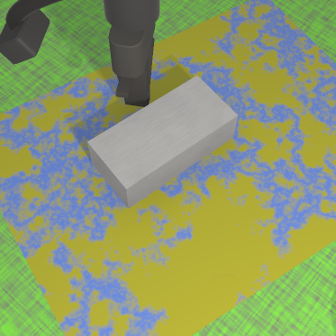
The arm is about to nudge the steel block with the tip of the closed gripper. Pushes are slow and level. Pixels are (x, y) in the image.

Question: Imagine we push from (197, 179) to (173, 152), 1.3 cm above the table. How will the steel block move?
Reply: It slides along with almost no turn.
